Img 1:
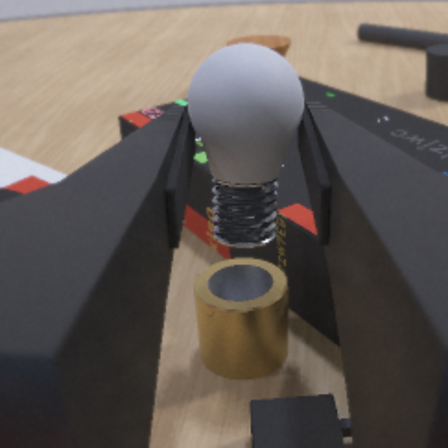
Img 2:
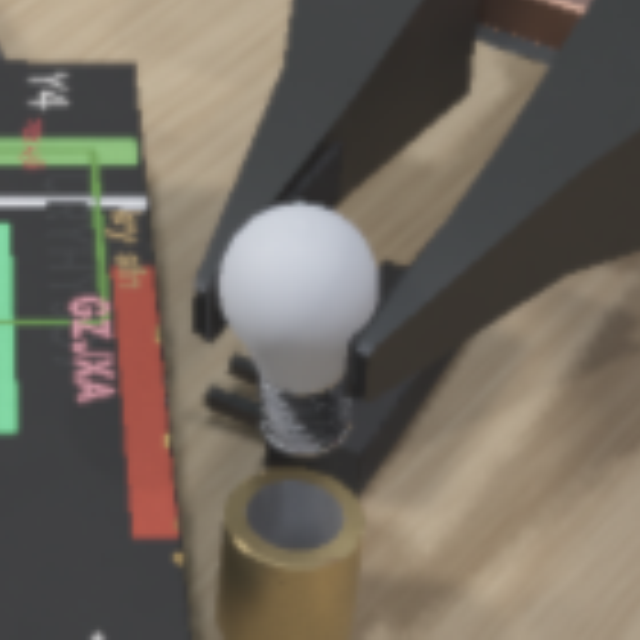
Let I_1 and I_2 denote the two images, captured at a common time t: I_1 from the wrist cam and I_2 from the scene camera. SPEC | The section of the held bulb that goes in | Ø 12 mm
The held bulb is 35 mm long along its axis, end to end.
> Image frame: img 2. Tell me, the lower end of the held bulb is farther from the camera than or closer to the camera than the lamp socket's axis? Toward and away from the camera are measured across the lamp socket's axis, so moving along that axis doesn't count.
farther
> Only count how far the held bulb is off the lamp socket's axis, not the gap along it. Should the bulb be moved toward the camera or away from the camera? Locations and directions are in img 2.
toward the camera
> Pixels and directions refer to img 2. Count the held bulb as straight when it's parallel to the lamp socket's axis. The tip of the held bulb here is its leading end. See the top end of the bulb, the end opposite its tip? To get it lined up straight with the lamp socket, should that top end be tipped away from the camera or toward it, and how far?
Away from the camera, 6 degrees.
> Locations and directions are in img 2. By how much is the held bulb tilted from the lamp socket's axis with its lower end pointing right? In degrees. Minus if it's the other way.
6
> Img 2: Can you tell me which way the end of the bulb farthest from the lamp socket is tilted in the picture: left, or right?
Left
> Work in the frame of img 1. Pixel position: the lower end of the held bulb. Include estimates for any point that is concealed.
(244, 236)
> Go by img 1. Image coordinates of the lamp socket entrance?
(240, 282)
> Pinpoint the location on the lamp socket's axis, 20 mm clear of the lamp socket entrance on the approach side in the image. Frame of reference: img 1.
(234, 191)
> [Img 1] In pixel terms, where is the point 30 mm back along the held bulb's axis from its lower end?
(245, 72)
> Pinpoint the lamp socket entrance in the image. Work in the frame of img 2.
(294, 515)
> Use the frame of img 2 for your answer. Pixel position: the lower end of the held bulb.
(305, 423)
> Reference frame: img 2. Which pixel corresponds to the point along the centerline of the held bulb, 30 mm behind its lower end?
(297, 255)
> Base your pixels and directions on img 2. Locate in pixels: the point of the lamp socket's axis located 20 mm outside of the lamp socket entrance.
(307, 397)
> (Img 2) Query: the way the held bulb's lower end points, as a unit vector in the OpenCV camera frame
[0.04, 0.85, 0.53]
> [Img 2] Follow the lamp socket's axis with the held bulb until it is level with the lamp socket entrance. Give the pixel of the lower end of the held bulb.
(297, 495)
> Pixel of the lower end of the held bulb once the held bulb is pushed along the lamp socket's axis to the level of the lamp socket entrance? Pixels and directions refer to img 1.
(247, 291)
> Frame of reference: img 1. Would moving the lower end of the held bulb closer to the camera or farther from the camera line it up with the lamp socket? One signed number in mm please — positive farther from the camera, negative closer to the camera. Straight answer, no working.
4
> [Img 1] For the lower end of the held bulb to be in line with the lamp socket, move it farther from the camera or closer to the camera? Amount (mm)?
farther, 4 mm
